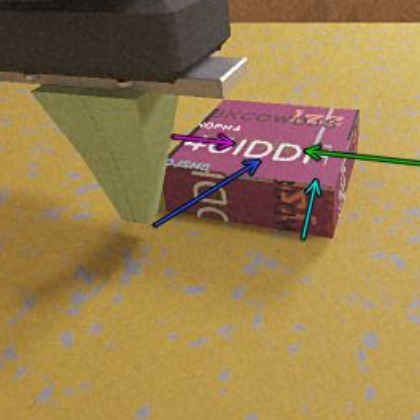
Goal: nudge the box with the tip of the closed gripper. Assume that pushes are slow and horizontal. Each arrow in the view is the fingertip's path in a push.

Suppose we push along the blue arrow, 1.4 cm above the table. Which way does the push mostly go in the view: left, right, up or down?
right

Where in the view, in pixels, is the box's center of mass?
(269, 157)

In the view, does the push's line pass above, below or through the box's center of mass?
Through it

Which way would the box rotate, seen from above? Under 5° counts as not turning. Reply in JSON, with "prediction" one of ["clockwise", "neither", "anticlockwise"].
{"prediction": "neither"}
